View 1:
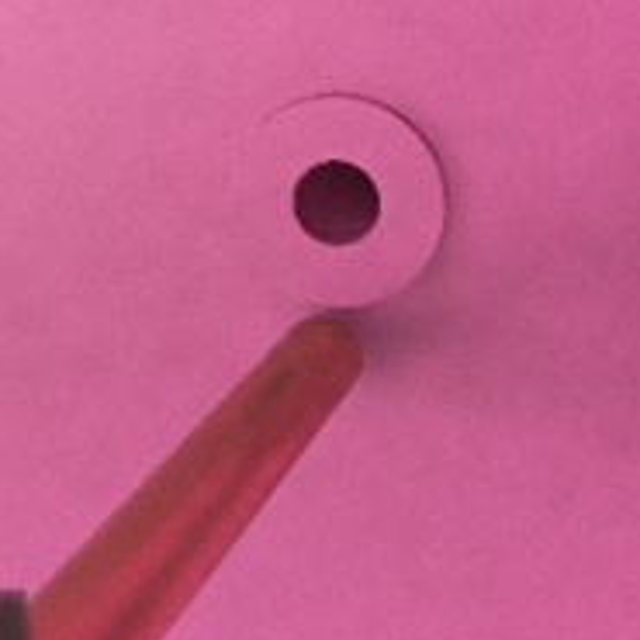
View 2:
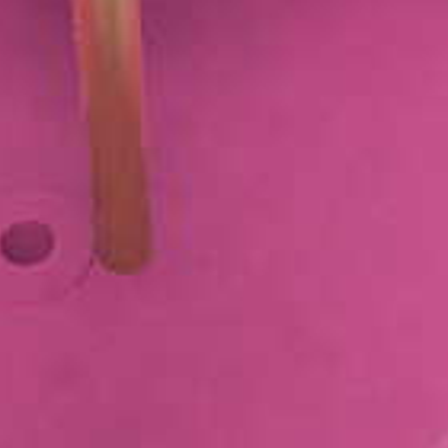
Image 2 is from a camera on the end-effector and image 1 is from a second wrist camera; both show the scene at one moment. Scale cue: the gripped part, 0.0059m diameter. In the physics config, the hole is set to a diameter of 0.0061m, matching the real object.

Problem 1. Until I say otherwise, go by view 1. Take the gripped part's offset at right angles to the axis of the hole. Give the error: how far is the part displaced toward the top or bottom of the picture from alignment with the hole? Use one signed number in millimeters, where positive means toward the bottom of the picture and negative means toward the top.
+10.7 mm

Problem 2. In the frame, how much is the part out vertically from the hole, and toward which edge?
10.7 mm, toward the bottom edge

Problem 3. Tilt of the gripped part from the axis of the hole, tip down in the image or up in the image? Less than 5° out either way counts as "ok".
ok

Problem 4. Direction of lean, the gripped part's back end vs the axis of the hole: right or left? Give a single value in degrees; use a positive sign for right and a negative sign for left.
-5.7

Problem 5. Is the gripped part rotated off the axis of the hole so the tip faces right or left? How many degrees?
Right, 5.7°
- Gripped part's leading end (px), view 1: (322, 356)
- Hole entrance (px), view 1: (336, 203)
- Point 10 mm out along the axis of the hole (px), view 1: (300, 251)
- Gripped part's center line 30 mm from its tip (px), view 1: (115, 599)
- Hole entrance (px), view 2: (27, 242)
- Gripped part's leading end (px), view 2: (125, 250)
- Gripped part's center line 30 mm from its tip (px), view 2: (111, 66)
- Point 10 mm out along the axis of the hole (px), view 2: (20, 180)
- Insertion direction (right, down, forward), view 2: [0.00, 0.81, 0.59]
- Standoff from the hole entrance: 0.4 mm
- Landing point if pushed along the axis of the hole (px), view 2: (125, 253)
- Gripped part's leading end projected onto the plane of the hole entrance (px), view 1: (323, 354)

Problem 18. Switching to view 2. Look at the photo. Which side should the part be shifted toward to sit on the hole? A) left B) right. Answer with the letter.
A
